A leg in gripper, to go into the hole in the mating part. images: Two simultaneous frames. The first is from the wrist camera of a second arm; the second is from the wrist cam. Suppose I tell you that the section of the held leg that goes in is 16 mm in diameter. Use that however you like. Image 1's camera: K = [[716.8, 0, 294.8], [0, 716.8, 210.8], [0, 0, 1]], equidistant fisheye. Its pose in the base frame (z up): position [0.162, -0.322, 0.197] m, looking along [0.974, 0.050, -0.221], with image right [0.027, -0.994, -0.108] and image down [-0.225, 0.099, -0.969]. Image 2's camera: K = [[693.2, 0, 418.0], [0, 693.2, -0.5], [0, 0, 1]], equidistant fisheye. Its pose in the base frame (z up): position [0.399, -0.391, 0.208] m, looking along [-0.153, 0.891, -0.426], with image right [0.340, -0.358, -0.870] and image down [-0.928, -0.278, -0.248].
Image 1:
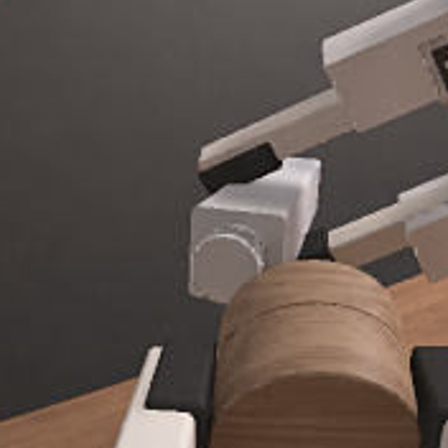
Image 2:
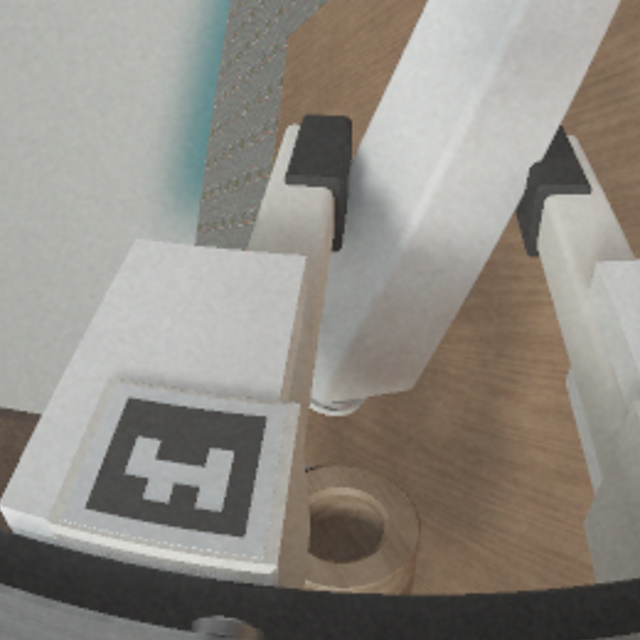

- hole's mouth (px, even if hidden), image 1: (310, 332)
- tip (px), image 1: (224, 270)
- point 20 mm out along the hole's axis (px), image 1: (308, 267)
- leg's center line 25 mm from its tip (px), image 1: (248, 240)
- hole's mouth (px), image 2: (341, 524)
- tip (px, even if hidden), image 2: (326, 386)
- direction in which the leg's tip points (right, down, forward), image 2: [-0.39, 0.89, 0.24]
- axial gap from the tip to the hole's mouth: 25.3 mm
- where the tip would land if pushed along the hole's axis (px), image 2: (329, 458)
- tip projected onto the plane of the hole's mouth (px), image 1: (214, 351)

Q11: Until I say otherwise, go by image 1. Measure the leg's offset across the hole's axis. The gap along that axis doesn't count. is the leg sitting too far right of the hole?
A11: no

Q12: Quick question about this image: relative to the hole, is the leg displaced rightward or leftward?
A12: It's displaced leftward.

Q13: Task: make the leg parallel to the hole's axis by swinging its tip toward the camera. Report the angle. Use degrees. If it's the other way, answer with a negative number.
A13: -18

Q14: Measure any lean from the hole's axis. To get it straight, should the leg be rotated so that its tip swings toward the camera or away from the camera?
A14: Away from the camera

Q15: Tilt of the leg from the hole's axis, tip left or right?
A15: left

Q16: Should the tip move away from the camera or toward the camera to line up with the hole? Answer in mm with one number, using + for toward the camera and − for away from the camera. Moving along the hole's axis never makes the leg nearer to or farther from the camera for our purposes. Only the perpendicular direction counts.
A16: 5.5

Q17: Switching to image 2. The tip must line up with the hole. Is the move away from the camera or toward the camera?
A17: toward

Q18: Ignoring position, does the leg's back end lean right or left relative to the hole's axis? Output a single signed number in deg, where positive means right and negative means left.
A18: 20
